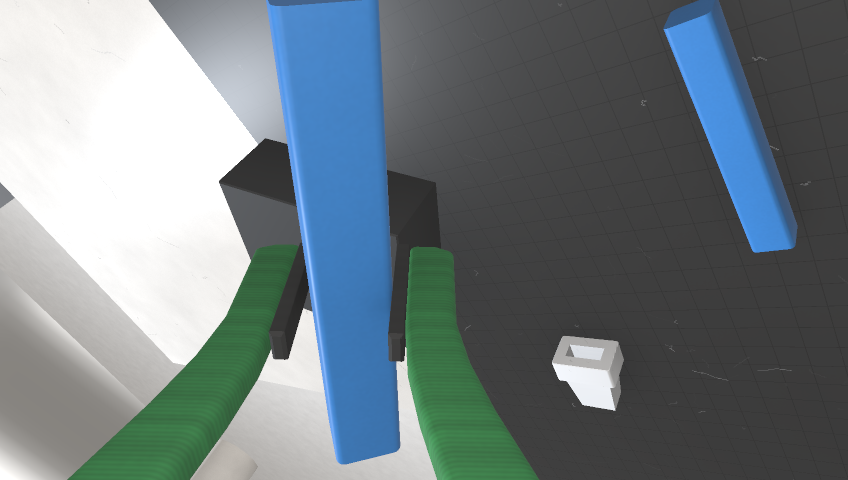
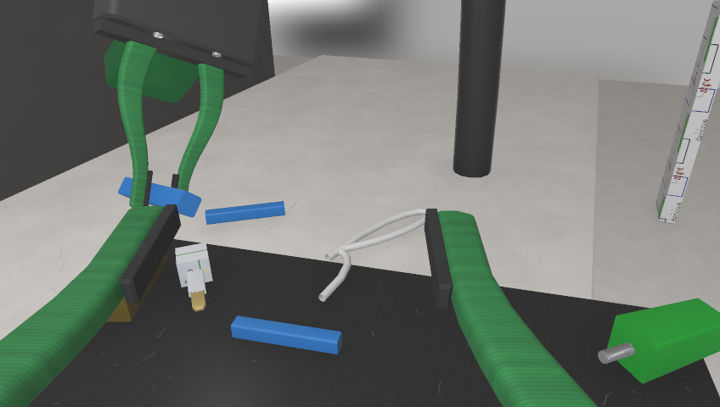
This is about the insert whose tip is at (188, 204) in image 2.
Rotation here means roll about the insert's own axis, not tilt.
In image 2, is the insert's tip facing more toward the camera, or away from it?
toward
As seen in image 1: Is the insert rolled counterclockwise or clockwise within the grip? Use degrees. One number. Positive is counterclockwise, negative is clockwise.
17
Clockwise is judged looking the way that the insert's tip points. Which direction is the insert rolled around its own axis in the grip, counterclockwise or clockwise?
counterclockwise
